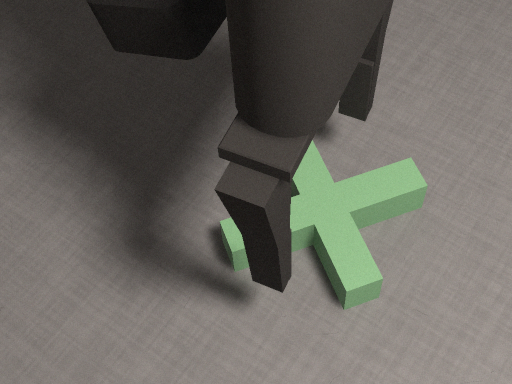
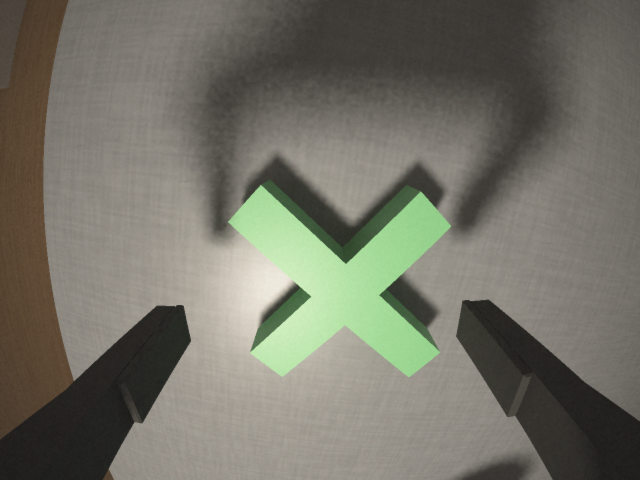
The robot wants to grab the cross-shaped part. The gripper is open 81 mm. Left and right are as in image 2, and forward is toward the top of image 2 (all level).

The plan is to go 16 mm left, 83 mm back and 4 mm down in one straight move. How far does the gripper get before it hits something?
All the way
